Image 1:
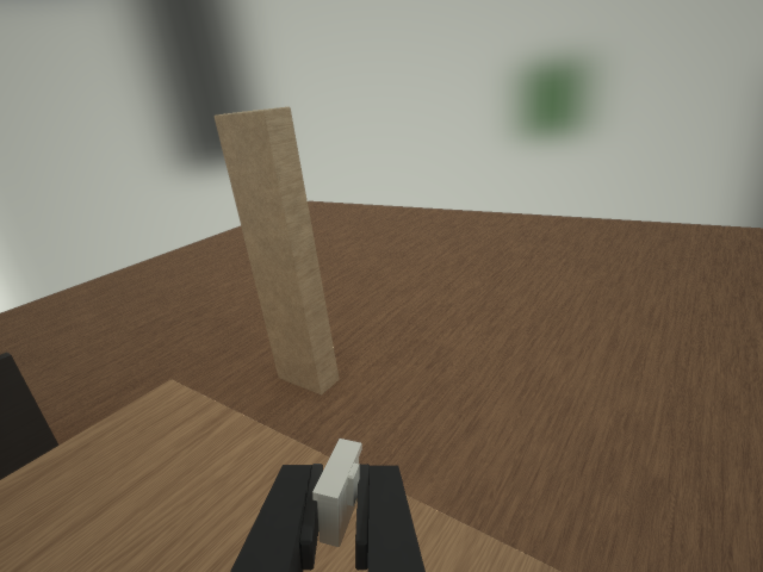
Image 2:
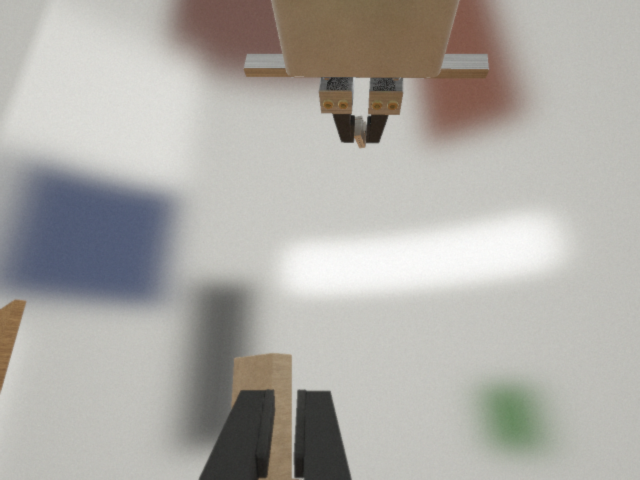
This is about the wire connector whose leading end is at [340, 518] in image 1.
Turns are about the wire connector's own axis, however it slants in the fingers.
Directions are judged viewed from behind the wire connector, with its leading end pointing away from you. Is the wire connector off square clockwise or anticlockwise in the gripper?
clockwise

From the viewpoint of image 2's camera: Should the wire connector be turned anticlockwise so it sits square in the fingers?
no

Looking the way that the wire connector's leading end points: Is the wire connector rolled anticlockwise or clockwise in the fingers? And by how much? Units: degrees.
clockwise, 15.8°

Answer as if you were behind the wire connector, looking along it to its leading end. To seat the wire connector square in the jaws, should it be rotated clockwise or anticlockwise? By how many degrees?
anticlockwise, 15.8°
